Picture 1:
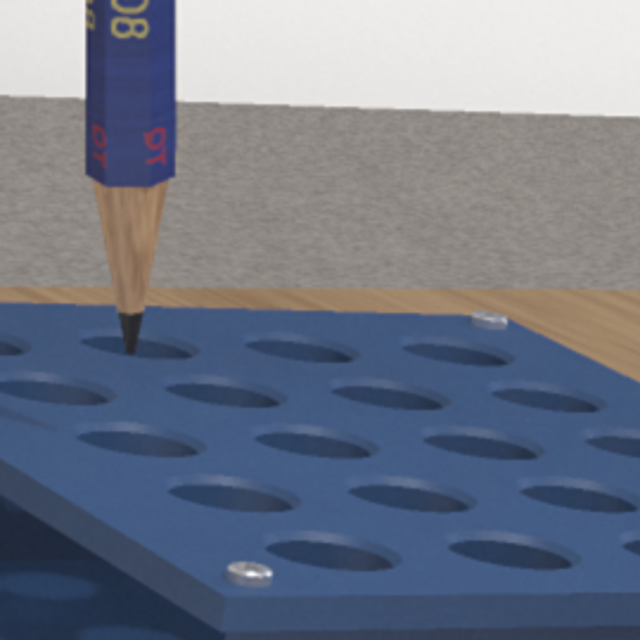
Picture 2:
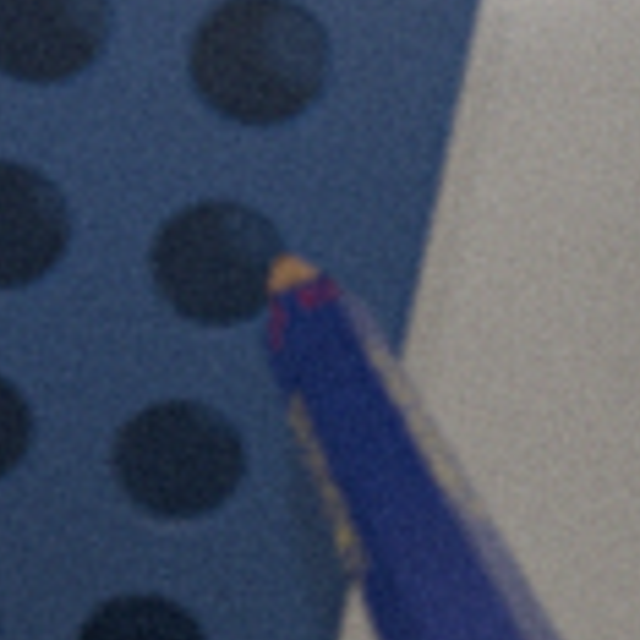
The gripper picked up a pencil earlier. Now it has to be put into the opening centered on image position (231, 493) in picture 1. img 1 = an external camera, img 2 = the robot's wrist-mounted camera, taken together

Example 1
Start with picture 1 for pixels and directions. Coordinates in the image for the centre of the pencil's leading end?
(130, 353)
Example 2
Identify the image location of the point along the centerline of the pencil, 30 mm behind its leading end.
(130, 91)
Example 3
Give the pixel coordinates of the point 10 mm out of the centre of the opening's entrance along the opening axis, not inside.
(245, 404)
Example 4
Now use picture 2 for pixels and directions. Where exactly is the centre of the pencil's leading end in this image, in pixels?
(281, 256)
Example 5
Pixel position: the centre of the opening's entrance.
(258, 64)
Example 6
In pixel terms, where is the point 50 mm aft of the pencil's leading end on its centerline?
(378, 458)
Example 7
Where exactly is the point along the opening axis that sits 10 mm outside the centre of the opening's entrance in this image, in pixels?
(252, 85)
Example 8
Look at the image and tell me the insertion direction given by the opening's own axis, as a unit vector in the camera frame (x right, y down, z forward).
[-0.13, -0.20, 0.97]
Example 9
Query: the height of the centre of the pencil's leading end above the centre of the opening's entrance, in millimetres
11.4 mm
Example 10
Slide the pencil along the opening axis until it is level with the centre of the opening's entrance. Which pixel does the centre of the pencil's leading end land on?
(286, 223)
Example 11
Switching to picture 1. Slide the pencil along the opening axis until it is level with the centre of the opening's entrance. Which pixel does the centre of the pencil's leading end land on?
(115, 453)
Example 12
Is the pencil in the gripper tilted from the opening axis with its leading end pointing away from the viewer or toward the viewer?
away
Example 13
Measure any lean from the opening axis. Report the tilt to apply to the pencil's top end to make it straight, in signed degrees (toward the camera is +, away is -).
-7°
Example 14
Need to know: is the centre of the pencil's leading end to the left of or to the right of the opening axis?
left
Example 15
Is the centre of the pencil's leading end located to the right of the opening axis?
no
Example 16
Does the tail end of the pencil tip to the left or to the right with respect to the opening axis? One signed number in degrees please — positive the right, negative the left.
-8
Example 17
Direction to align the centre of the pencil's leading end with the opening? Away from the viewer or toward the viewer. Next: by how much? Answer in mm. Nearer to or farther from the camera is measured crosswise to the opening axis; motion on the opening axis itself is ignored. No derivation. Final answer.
toward, 11.1 mm
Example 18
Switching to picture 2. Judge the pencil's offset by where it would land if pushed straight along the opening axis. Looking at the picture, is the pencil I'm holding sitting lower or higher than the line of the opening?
lower
